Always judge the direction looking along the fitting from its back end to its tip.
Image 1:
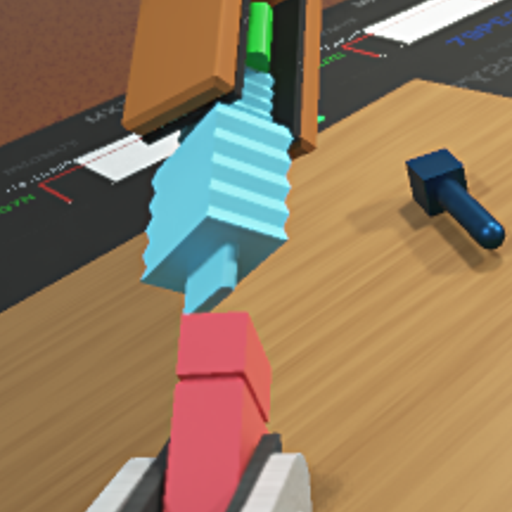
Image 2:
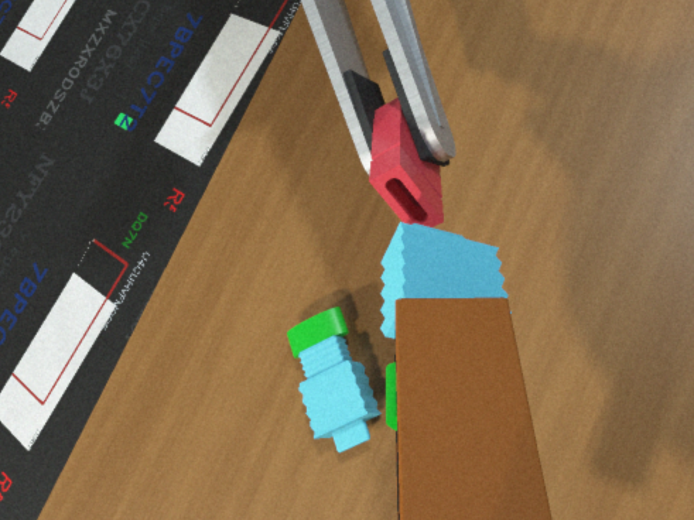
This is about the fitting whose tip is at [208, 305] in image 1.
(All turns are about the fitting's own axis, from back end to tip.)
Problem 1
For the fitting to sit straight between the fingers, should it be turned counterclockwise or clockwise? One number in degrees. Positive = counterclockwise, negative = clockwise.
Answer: 19
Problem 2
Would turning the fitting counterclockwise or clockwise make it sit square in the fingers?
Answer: counterclockwise
